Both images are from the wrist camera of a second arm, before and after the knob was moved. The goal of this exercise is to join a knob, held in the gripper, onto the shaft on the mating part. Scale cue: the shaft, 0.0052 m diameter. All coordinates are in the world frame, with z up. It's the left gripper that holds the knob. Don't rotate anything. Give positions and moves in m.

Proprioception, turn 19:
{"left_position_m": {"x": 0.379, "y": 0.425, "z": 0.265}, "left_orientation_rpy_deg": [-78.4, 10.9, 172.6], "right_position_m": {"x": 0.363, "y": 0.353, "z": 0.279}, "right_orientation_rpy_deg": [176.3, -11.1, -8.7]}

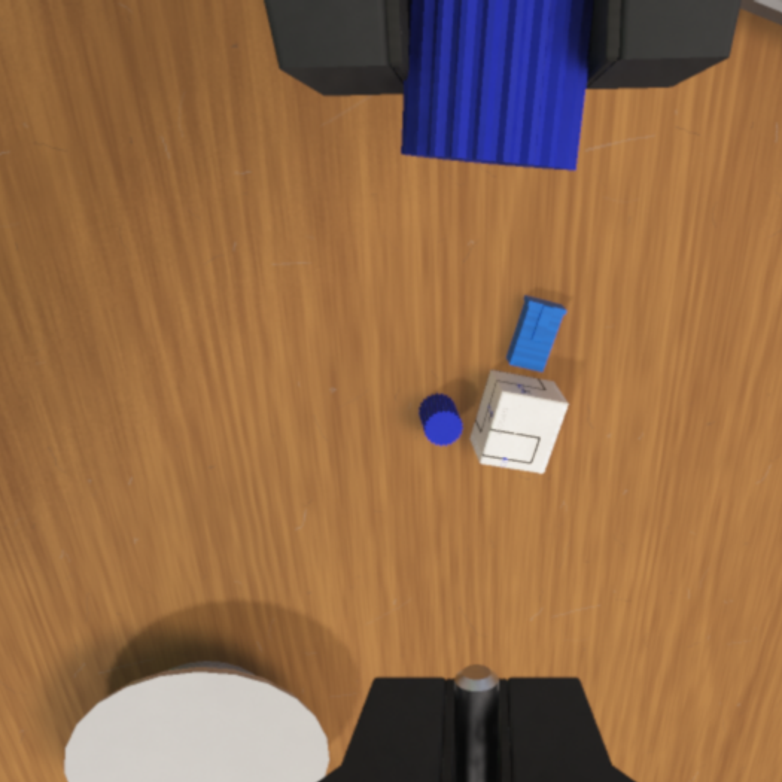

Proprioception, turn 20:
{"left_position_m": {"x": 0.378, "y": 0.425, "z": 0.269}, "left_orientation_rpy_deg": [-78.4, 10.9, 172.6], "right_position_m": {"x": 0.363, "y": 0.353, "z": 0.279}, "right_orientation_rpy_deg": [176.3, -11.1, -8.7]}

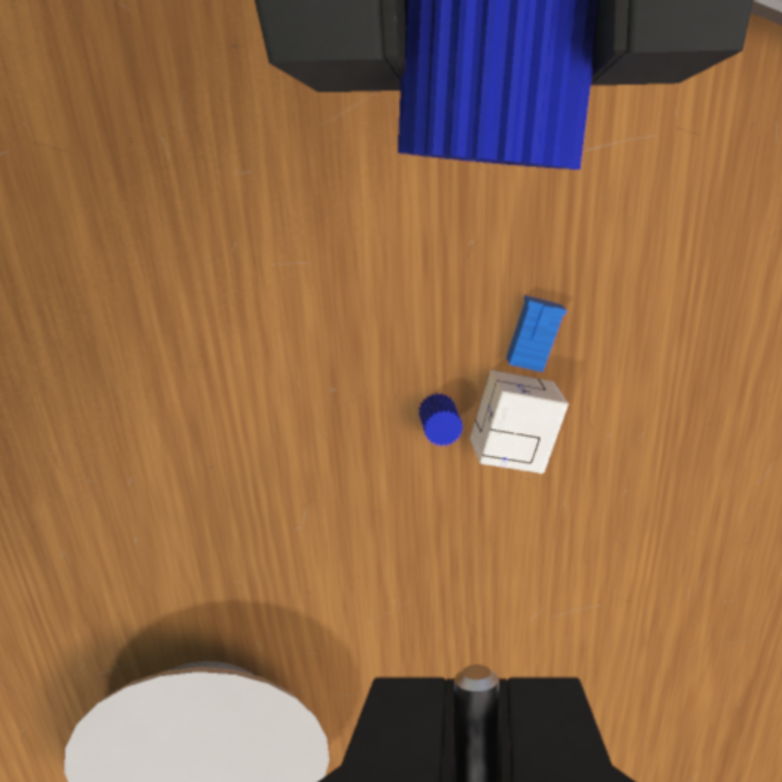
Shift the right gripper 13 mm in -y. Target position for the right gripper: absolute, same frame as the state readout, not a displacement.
{"x": 0.363, "y": 0.340, "z": 0.279}
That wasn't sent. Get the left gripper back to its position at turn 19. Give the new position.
{"x": 0.379, "y": 0.425, "z": 0.265}
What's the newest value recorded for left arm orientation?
[-78.4, 10.9, 172.6]
